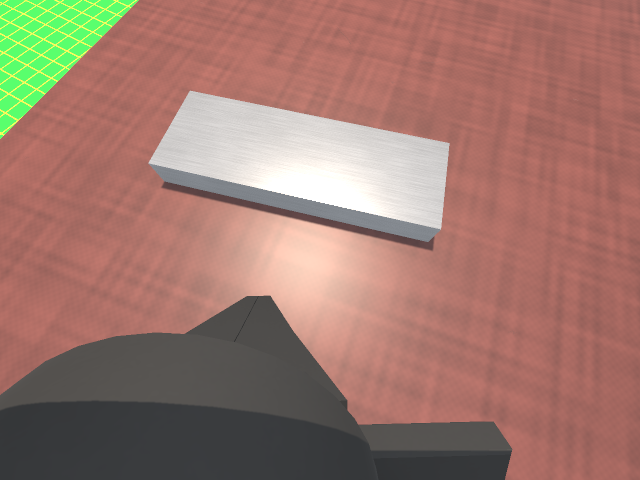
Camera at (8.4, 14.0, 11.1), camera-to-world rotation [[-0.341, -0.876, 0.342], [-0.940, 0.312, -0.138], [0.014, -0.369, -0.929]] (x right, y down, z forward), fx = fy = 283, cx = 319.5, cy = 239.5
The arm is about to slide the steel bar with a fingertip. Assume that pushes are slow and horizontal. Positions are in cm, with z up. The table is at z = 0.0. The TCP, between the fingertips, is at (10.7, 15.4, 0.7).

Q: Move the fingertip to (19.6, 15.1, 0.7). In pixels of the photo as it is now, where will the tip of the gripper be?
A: (213, 121)

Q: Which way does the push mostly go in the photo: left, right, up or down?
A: up

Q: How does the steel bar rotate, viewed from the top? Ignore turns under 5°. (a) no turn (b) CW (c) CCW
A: b
